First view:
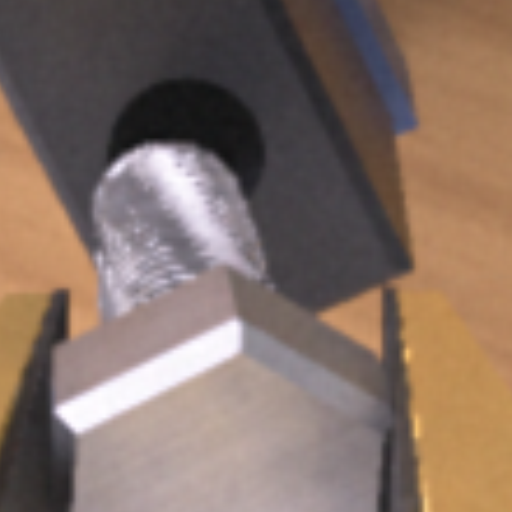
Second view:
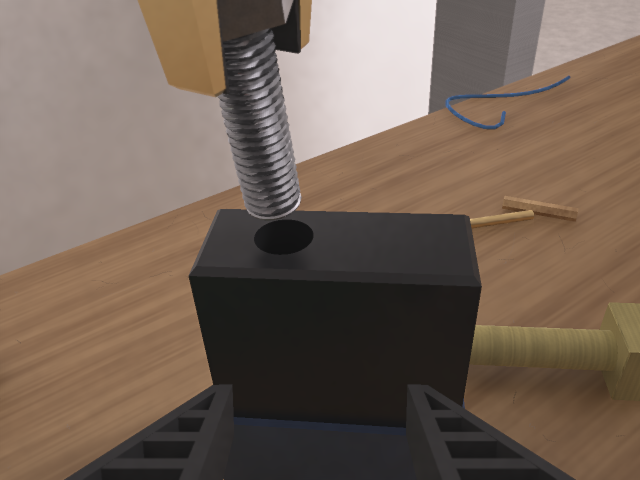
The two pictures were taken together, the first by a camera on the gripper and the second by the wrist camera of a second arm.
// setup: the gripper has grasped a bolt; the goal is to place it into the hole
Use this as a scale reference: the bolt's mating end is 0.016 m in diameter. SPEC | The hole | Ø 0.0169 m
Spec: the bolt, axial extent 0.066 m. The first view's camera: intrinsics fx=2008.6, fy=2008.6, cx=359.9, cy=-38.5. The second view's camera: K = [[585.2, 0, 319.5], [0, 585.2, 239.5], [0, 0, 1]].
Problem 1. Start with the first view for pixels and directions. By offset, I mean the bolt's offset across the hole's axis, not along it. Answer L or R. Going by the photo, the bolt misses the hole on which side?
L
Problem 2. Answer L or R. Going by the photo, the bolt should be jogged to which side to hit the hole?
R
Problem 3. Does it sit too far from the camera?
Yes.
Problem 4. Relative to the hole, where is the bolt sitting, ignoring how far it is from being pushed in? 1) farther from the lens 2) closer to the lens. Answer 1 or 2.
1
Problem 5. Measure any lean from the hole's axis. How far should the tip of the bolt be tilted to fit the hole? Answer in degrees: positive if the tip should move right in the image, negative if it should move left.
+7°
